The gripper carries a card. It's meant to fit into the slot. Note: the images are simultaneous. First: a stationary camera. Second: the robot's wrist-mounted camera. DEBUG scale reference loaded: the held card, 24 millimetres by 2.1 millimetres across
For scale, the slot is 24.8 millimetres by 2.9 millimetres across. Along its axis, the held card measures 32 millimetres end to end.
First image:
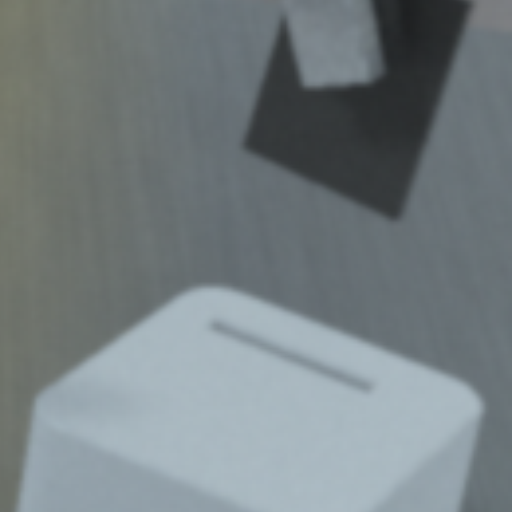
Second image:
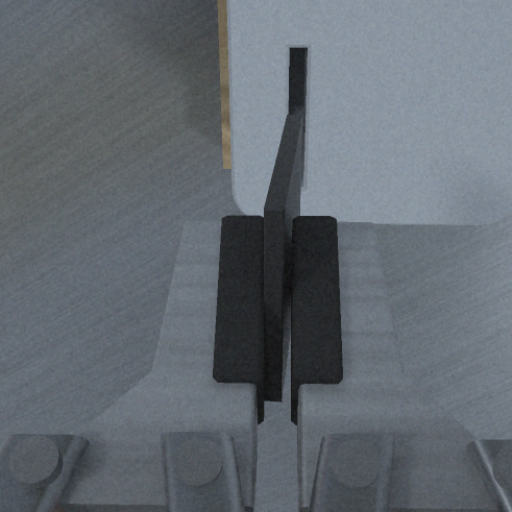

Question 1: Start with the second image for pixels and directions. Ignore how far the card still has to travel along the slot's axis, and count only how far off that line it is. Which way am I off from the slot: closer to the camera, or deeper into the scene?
Deeper into the scene.
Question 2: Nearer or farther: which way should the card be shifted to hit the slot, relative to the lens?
Nearer
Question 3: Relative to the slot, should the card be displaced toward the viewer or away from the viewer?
Toward the viewer
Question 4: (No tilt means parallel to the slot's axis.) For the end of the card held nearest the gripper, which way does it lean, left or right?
left
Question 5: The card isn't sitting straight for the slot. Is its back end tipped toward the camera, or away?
Toward
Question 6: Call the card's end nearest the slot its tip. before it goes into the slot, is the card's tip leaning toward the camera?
no
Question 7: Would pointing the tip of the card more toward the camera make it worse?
No
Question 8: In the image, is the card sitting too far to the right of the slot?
No
